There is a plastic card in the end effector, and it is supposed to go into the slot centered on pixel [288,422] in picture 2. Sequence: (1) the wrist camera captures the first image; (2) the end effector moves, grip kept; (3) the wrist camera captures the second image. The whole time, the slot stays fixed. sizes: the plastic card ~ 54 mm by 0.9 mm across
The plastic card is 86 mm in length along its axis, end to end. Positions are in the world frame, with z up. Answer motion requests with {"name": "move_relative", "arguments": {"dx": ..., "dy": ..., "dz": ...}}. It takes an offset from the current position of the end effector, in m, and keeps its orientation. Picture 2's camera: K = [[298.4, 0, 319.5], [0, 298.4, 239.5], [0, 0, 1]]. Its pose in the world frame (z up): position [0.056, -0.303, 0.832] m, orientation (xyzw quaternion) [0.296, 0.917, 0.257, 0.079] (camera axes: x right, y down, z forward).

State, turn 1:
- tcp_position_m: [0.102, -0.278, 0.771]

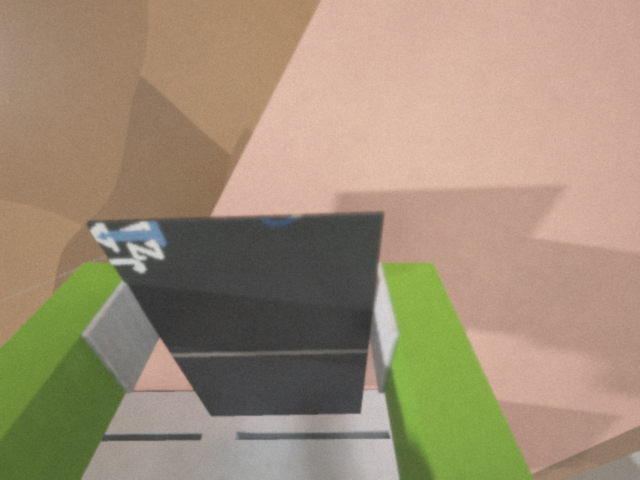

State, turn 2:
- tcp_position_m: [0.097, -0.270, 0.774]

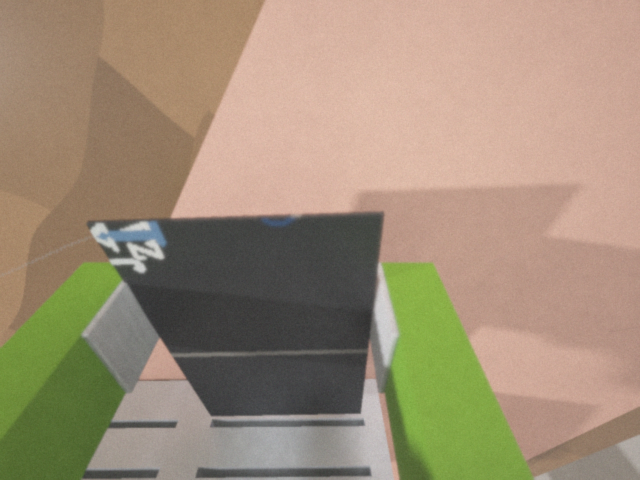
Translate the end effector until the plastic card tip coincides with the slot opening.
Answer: {"name": "move_relative", "arguments": {"dx": 0.002, "dy": 0.003, "dz": 0.001}}

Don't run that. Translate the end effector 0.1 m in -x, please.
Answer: {"name": "move_relative", "arguments": {"dx": -0.100, "dy": 0.000, "dz": 0.000}}

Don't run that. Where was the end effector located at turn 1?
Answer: [0.102, -0.278, 0.771]
